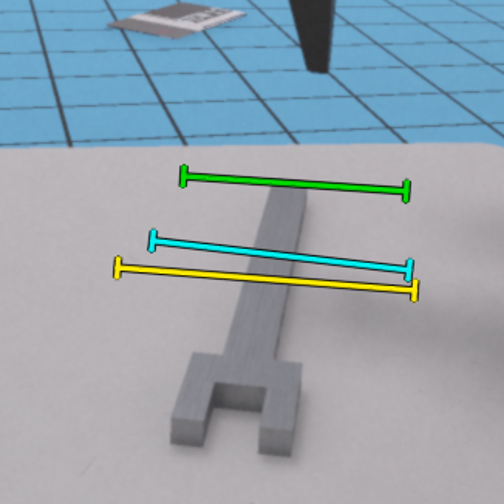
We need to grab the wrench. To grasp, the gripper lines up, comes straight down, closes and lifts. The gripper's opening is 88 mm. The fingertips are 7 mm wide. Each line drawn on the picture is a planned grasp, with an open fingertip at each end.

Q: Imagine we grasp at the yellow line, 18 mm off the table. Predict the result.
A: The fingers miss it, and close on air.
